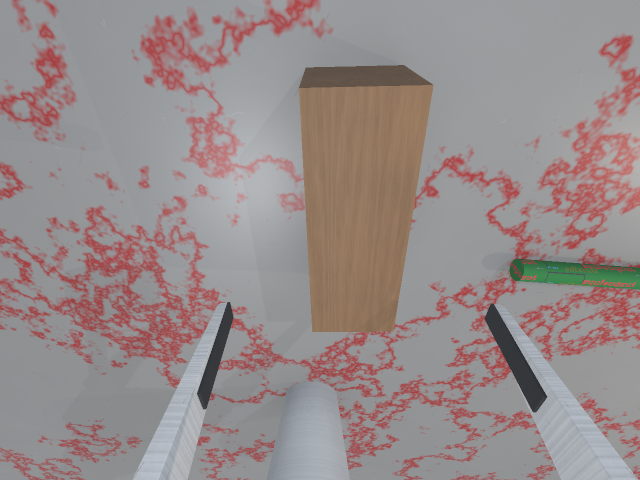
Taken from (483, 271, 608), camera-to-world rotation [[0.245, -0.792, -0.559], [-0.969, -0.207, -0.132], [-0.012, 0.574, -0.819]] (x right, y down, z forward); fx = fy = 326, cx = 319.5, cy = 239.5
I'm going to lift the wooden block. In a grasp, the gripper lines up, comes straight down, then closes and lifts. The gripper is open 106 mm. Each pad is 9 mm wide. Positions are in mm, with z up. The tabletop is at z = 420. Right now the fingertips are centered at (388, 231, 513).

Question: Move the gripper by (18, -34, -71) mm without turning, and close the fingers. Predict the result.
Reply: A finger hits the wooden block on the way in.

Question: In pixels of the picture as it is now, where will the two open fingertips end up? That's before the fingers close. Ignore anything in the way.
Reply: (321, 207) and (506, 207)

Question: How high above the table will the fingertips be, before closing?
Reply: 23 mm
